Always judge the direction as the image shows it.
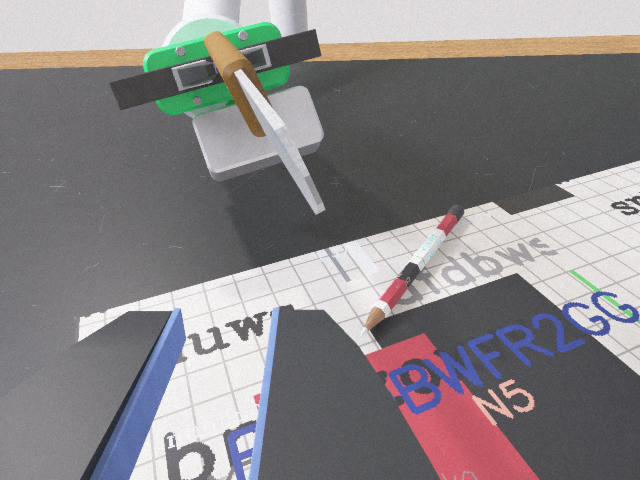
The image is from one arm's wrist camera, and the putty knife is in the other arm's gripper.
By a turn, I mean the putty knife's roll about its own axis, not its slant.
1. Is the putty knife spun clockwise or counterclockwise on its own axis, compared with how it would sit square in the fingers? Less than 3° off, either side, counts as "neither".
counterclockwise

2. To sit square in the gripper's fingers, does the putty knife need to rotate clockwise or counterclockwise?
clockwise

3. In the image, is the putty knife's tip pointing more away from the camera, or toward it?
toward
